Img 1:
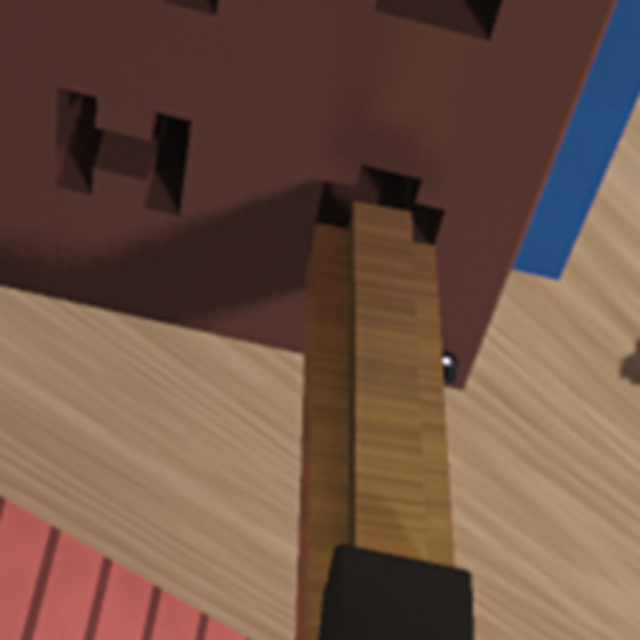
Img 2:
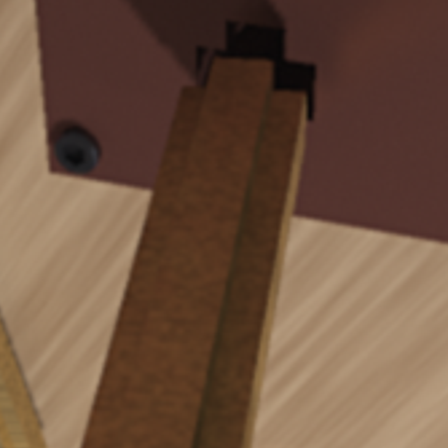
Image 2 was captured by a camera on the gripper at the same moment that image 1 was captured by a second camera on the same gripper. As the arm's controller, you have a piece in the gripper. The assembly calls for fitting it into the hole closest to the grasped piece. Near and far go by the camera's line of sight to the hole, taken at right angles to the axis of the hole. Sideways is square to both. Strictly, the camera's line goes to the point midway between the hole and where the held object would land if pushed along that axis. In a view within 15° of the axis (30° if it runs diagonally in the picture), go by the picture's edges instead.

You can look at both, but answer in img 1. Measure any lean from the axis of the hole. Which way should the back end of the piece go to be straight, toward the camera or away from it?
Away from the camera, by 10°.

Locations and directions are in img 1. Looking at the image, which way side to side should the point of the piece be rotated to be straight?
Right

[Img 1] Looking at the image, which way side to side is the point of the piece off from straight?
Left

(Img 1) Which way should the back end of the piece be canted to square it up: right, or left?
It should be canted left.

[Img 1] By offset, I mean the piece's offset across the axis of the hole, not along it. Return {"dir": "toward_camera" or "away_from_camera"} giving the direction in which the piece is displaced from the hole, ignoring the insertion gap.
{"dir": "toward_camera"}

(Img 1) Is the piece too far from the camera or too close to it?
Too close to the camera, by 1 mm.
